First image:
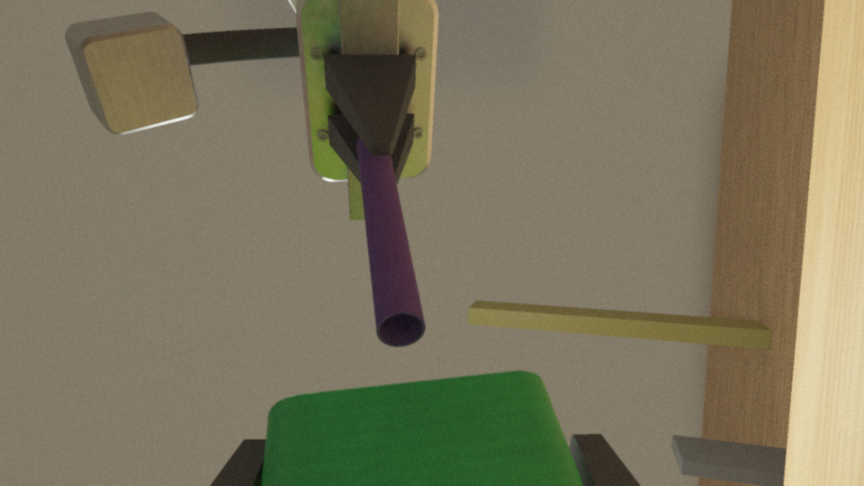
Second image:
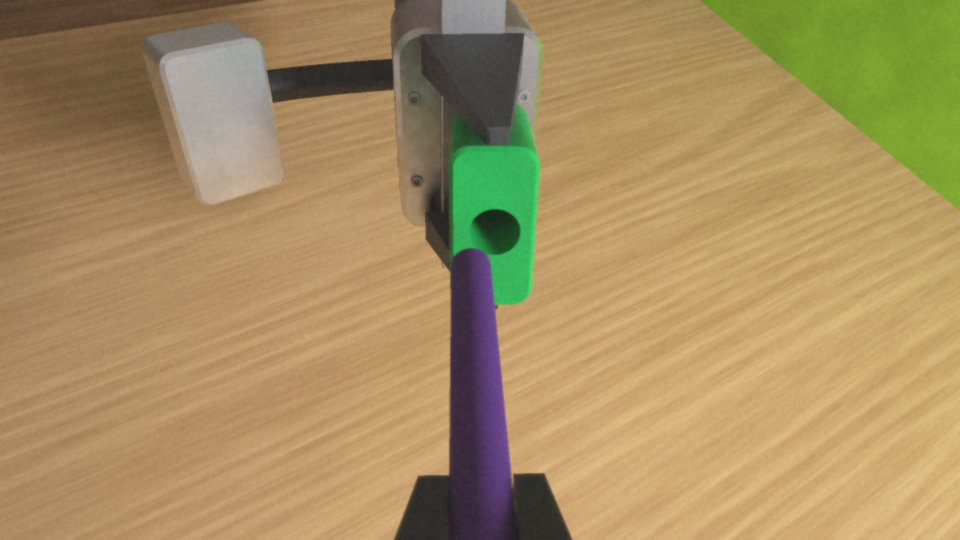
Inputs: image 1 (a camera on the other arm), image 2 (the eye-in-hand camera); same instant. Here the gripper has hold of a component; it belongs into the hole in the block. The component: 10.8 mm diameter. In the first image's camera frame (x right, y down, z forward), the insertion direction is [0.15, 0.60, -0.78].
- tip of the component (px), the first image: (401, 329)
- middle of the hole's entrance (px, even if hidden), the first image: (408, 421)
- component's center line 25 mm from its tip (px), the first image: (390, 259)
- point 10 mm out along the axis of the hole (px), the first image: (403, 381)
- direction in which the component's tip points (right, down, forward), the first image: [0.15, 0.59, -0.80]
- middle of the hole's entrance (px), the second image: (494, 232)
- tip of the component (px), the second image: (470, 265)
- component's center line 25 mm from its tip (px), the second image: (473, 318)
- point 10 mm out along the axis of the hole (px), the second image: (495, 248)
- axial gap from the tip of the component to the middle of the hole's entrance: 18.4 mm
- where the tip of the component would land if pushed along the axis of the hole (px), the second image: (470, 233)
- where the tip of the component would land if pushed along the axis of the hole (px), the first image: (411, 399)
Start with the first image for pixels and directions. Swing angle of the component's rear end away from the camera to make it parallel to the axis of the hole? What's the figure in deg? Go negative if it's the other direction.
-1
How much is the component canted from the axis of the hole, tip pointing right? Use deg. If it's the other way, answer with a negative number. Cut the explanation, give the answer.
0
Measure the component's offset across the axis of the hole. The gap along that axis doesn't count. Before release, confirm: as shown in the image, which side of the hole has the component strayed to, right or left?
Right
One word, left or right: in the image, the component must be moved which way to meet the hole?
left
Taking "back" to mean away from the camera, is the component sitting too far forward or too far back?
too far forward
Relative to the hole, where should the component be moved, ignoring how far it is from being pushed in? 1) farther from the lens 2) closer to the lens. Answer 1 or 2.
1
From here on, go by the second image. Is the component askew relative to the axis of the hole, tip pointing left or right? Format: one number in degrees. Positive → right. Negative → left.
-1
